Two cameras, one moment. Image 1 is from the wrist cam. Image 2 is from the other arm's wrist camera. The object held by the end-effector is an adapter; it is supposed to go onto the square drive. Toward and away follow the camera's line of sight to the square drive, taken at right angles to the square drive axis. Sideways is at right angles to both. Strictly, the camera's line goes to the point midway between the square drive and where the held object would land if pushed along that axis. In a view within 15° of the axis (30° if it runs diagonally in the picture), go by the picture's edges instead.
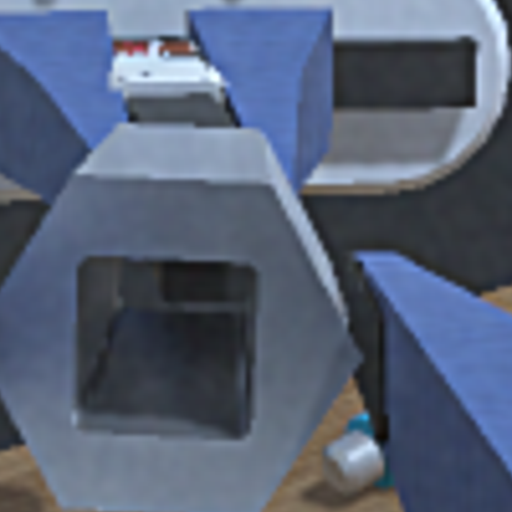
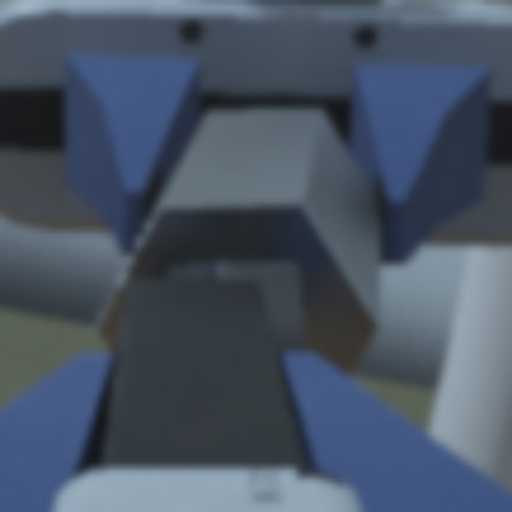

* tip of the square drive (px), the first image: (221, 243)
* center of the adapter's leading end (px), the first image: (184, 247)
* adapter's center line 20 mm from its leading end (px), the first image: (178, 281)
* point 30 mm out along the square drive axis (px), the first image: (261, 327)
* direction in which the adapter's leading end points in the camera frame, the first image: [0.08, -0.11, 0.99]
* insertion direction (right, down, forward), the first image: [-0.05, -0.20, 0.98]
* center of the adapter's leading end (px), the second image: (236, 327)
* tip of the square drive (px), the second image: (193, 345)
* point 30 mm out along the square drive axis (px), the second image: (190, 281)
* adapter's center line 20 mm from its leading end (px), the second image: (251, 268)
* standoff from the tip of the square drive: 4 mm
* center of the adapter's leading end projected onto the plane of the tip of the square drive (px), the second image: (237, 337)
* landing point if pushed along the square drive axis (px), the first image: (180, 237)
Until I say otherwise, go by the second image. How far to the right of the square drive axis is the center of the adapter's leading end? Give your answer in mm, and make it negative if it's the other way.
4
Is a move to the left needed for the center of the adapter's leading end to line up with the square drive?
yes
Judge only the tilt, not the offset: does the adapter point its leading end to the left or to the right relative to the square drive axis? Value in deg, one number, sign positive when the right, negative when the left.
-7
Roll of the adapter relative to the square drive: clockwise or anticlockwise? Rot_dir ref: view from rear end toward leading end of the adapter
clockwise
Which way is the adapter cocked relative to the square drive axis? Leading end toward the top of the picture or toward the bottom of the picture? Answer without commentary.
down
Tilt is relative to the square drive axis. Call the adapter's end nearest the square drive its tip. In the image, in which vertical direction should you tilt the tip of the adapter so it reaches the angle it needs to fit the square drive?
Up
